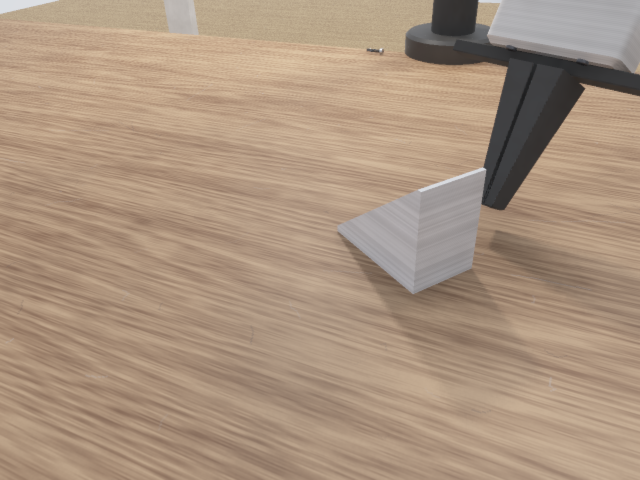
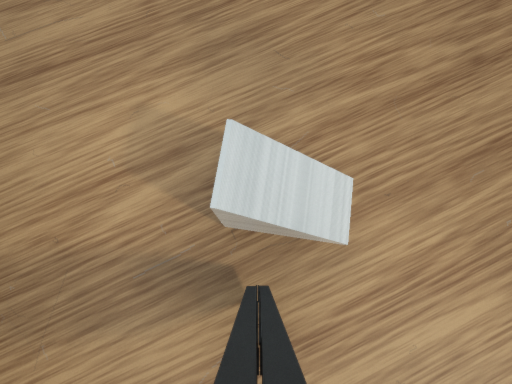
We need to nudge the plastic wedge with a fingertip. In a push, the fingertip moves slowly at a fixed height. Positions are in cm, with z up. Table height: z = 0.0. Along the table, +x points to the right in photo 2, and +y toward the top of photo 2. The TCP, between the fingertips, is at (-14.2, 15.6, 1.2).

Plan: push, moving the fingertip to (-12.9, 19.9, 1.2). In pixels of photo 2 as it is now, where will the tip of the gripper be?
(286, 199)

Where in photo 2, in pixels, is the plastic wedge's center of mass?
(273, 192)

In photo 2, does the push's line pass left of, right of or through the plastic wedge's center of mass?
Right of it

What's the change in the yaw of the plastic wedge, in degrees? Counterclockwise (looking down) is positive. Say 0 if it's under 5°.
21
